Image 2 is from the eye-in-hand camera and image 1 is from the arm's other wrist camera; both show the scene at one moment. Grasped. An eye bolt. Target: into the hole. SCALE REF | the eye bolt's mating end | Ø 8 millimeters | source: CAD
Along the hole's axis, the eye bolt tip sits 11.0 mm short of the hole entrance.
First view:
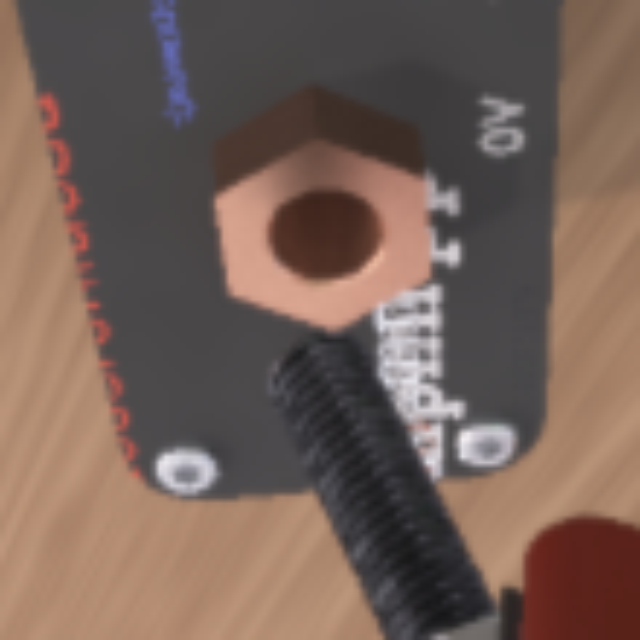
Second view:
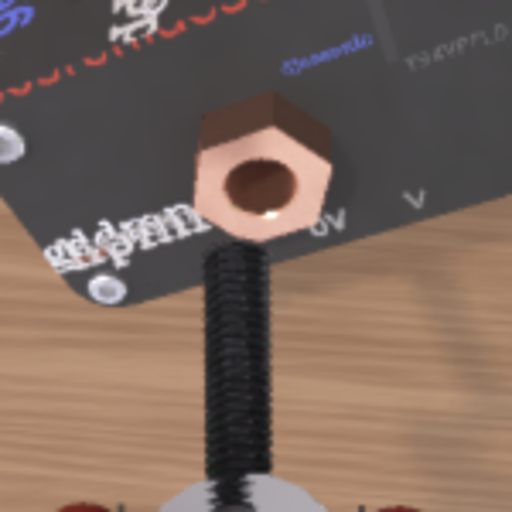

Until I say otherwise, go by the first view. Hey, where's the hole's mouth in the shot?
(326, 239)
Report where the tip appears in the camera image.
(316, 367)
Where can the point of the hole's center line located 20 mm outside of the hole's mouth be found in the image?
(345, 432)
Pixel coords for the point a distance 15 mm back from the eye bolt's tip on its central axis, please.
(392, 523)
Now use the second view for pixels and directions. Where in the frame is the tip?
(237, 253)
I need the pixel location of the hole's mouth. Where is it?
(260, 189)
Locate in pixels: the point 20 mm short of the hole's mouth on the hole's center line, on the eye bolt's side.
(260, 317)
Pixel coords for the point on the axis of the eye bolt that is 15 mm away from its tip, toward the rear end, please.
(238, 376)
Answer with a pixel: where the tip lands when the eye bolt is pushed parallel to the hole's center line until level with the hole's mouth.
(238, 184)
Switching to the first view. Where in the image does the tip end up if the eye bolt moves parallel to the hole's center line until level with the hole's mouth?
(307, 265)
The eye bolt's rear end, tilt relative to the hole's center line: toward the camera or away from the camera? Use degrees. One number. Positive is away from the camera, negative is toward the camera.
5.6
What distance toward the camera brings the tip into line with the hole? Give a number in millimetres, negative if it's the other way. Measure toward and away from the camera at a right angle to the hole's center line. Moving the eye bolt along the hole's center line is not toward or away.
2.3
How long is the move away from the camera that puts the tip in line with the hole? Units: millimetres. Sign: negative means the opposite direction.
-2.3
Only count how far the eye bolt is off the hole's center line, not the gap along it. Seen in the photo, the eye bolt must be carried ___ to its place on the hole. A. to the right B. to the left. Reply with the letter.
A
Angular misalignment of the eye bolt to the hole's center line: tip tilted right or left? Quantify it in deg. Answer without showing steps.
left, 16.5°
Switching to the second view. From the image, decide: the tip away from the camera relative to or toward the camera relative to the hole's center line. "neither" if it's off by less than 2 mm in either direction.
neither
